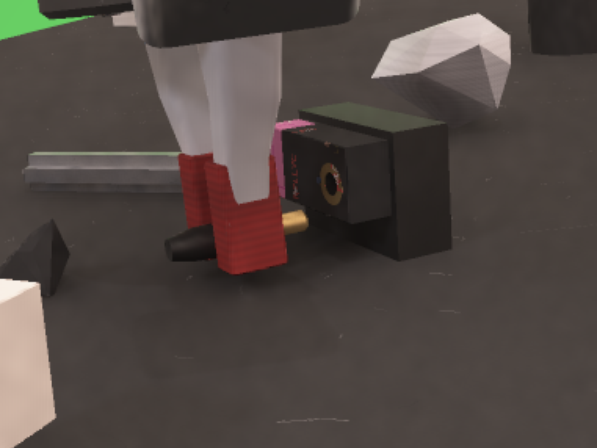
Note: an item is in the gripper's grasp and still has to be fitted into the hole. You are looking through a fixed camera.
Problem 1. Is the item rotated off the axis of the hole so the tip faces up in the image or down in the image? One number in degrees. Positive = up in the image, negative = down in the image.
1
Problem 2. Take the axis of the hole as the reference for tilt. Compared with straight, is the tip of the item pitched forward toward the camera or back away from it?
The tip is pitched forward toward the camera.
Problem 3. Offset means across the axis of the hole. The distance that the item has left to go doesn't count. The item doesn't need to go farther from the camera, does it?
No, it doesn't.
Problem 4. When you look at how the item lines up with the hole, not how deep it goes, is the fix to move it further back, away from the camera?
No
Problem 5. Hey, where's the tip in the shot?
(304, 219)
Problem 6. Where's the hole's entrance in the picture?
(331, 184)
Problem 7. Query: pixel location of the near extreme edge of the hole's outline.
(336, 182)
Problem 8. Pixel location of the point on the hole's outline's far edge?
(325, 185)
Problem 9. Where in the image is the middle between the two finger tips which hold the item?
(238, 258)
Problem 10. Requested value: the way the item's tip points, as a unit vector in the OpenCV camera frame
[0.91, -0.19, 0.37]
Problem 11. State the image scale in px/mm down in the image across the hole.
3.9
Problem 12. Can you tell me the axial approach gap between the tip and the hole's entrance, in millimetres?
6.2
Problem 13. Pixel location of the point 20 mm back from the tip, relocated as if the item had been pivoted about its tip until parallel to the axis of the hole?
(235, 234)
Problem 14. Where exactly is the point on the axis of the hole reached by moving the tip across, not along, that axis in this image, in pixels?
(309, 188)
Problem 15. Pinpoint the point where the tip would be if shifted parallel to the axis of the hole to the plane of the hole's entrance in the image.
(325, 215)
